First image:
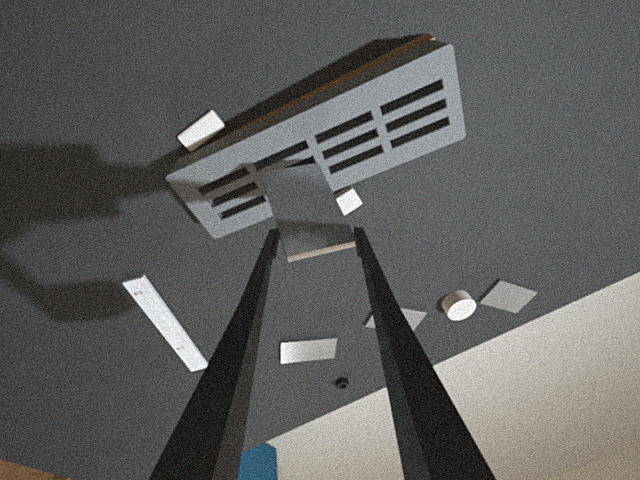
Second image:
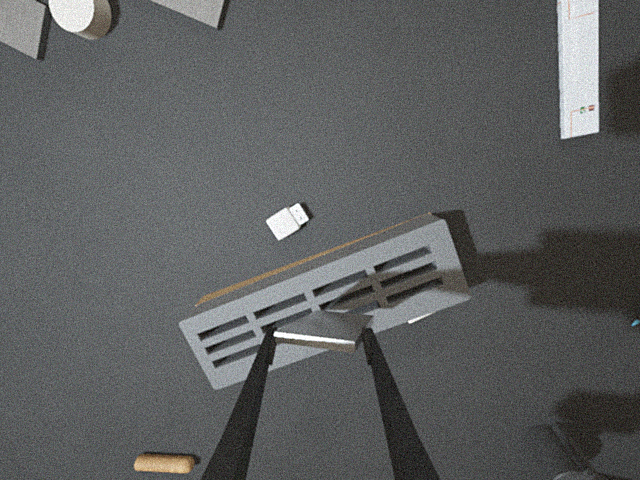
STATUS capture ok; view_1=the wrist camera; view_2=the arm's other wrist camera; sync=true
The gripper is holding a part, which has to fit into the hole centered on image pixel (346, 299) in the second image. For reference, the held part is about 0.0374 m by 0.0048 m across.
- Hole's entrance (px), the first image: x=288, y=170
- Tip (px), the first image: x=290, y=170
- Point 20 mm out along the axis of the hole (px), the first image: x=288, y=184
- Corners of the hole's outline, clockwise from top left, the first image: x=261, y=178, x=312, y=155, x=316, y=163, x=265, y=185
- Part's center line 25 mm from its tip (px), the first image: x=300, y=197
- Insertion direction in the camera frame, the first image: [-0.06, -0.60, 0.80]
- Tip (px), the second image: x=344, y=316
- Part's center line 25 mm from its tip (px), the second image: x=335, y=323
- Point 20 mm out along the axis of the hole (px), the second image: x=347, y=311
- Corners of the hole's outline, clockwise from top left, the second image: x=318, y=305, x=371, y=285, x=374, y=292, x=322, y=312
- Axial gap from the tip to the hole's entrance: 13 mm
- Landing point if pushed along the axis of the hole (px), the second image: x=343, y=307
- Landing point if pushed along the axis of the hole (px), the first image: x=290, y=161
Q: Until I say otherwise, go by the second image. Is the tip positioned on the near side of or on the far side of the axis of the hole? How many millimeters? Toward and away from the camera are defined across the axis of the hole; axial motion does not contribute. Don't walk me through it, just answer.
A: 6 mm to the far side
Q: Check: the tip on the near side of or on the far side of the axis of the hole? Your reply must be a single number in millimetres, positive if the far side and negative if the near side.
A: +6
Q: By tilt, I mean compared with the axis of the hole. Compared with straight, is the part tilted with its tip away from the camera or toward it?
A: It's tilted with its tip away from the camera.
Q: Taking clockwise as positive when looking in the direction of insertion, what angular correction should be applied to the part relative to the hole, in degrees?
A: -23°
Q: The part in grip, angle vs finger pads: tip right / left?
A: Right
